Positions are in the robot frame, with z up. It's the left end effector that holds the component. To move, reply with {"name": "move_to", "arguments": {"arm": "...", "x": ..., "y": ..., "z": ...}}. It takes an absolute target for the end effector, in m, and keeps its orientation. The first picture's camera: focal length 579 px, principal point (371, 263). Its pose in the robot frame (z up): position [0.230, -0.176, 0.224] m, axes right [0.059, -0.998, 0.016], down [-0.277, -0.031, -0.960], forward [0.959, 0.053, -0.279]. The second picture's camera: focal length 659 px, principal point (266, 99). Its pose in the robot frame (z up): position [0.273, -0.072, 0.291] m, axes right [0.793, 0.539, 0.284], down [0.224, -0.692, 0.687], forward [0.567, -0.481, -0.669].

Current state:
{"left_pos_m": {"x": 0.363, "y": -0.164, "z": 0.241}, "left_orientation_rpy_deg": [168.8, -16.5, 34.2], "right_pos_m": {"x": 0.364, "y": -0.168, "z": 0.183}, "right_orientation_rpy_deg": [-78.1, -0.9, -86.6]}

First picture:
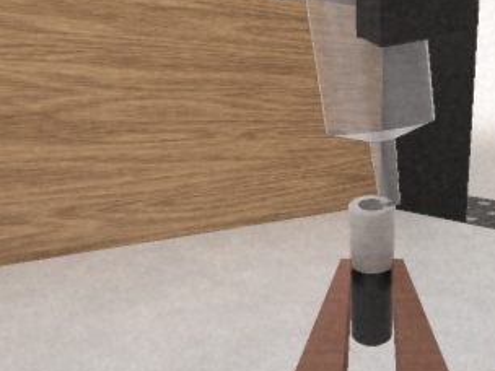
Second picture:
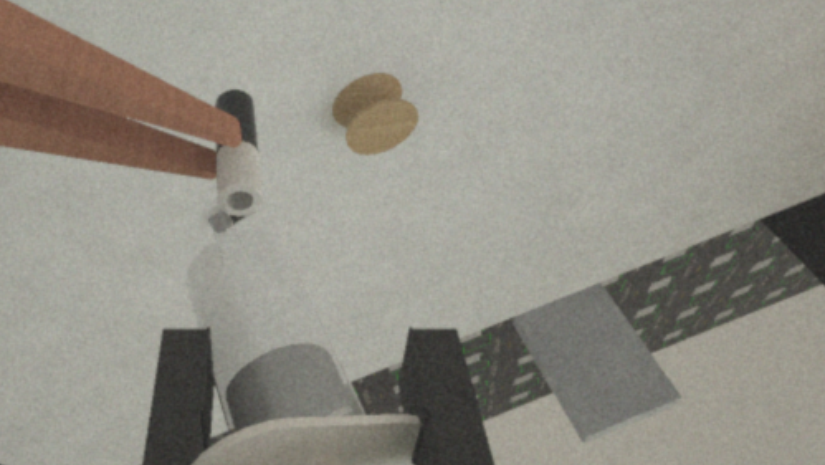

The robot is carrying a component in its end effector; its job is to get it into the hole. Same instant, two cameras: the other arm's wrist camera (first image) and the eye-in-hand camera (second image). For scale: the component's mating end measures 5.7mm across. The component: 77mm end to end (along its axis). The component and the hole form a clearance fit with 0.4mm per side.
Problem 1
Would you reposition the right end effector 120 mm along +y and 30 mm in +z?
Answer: {"name": "move_to", "arguments": {"arm": "right", "x": 0.364, "y": -0.048, "z": 0.213}}
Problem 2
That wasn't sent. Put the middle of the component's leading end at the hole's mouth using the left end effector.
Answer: {"name": "move_to", "arguments": {"arm": "left", "x": 0.367, "y": -0.160, "z": 0.240}}
